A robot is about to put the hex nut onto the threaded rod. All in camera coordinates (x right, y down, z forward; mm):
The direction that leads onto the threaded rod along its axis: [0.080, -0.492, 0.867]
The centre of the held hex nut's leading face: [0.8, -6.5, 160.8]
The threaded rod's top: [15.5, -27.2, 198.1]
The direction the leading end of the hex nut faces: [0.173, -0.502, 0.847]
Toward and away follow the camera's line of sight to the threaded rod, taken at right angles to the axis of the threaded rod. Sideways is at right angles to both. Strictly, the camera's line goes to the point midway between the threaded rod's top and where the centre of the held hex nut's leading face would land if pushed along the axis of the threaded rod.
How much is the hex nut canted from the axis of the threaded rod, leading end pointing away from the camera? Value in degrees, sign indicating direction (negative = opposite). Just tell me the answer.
-1
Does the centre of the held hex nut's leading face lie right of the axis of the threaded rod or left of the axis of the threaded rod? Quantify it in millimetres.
11.3 mm left
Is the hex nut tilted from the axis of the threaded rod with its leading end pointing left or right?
right
